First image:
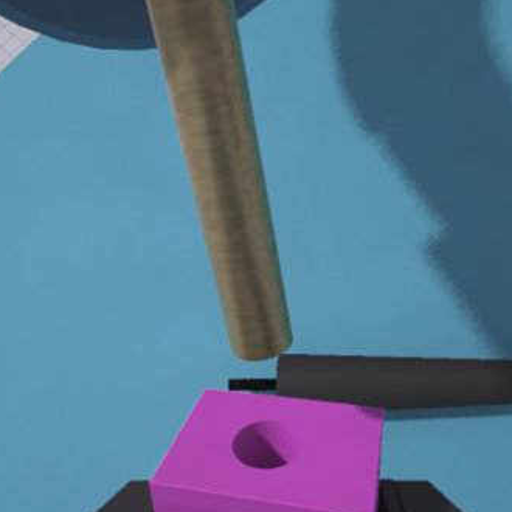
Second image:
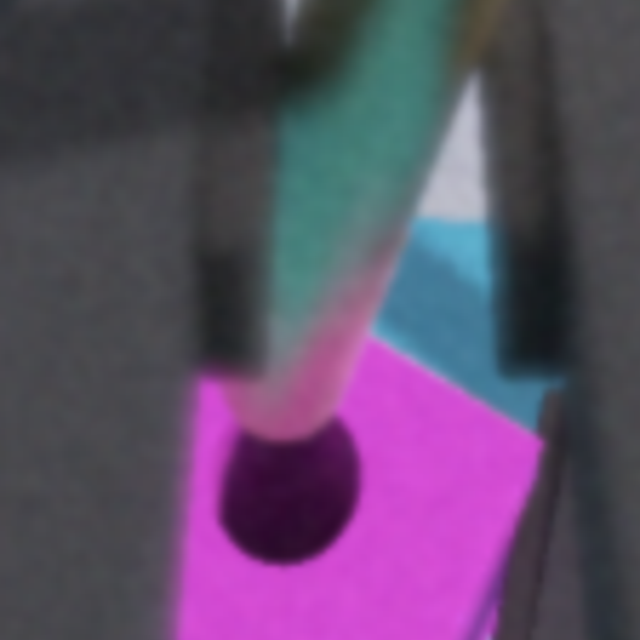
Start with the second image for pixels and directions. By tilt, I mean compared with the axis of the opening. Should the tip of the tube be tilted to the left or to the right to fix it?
The tip should be tilted to the right.
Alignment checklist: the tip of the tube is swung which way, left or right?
left
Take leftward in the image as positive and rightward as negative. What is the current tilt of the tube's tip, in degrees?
7°
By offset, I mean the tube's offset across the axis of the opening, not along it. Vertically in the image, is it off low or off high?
High
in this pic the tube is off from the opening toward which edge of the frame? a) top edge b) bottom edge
a
